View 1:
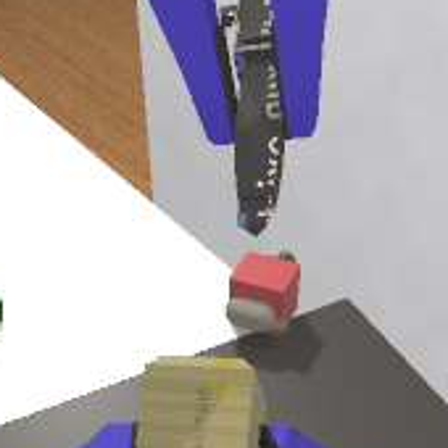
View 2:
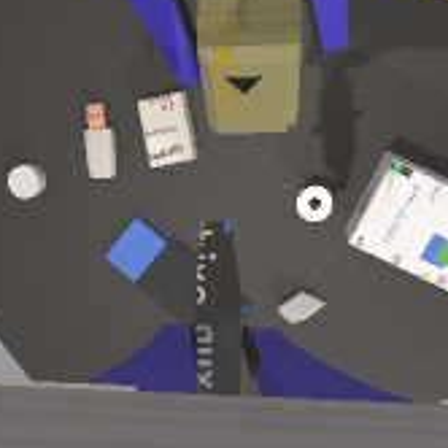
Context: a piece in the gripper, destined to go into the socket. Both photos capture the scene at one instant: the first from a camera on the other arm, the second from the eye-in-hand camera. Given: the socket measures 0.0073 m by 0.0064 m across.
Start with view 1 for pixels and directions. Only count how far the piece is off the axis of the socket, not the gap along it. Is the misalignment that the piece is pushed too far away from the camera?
Yes
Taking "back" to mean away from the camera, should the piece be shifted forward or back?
forward
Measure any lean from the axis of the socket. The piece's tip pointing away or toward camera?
toward
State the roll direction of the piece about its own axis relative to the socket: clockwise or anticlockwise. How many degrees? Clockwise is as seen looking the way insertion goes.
Can't tell exactly from this view: probably between 31° clockwise and 6° anticlockwise. A closer look or another angle would help.
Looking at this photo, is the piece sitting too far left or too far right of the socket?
It's sitting too far right.
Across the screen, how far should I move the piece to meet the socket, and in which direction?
5 mm to the left
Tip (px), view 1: (254, 228)
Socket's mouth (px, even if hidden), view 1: (213, 366)
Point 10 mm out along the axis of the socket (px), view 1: (218, 313)
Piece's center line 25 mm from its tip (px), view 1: (261, 113)
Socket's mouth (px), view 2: (243, 82)
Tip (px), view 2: (217, 224)
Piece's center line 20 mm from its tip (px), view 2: (219, 325)
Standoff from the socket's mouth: 28 mm
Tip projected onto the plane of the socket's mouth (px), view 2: (221, 93)
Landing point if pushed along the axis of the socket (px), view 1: (240, 372)
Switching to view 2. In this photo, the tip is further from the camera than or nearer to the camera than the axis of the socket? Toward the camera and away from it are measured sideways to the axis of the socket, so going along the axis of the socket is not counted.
Further
